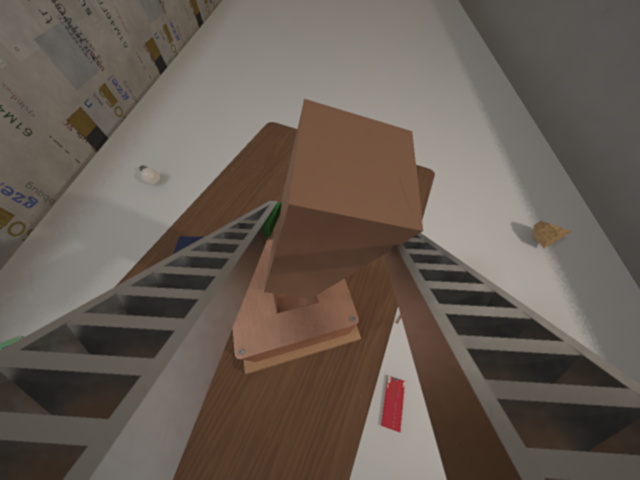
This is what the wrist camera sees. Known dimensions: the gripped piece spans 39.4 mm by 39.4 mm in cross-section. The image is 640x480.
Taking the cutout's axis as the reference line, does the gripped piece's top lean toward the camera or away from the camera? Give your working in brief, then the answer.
Bottom at (291, 271)
50 mm back along its center line: (303, 252)
If it were straight, that would be at (284, 241)
The difference has a component of 13.7 px toward the camera
At about 1.35 px/mm, that's 13.7 / 1.35 = 10.1 mm
Its top leans asin(10.1 / 50) = 12° that way, so its bottom points away from the camera
=> Toward
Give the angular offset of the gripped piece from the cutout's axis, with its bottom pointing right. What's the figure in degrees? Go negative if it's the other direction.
-11
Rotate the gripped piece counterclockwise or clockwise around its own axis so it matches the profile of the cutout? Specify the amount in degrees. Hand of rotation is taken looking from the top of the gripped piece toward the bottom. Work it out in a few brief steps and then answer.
Across its bottom, its midline runs from (267, 268) to (314, 274)
Matched to the cutout, that would run from (267, 275) to (313, 267)
So it's rolled about 19° clockwise
=> Counterclockwise, 19°
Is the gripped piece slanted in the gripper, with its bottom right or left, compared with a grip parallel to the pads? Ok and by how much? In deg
Left, 15°
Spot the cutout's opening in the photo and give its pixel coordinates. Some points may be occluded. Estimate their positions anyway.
(293, 287)
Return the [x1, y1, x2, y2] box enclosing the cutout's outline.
[269, 264, 318, 312]
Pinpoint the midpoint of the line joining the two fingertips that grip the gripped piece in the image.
(325, 208)
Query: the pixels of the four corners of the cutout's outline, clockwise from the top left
(269, 274), (308, 264), (318, 301), (277, 312)
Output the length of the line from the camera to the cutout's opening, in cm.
24.1 cm
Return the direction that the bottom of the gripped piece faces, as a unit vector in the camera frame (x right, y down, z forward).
[-0.26, 0.36, 0.90]
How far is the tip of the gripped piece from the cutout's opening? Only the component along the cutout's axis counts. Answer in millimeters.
Can't tell exactly at this size: roughly 33 to 58 mm. A closer look would help.
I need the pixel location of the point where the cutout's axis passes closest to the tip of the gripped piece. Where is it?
(288, 270)
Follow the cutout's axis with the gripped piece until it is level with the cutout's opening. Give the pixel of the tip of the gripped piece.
(295, 288)
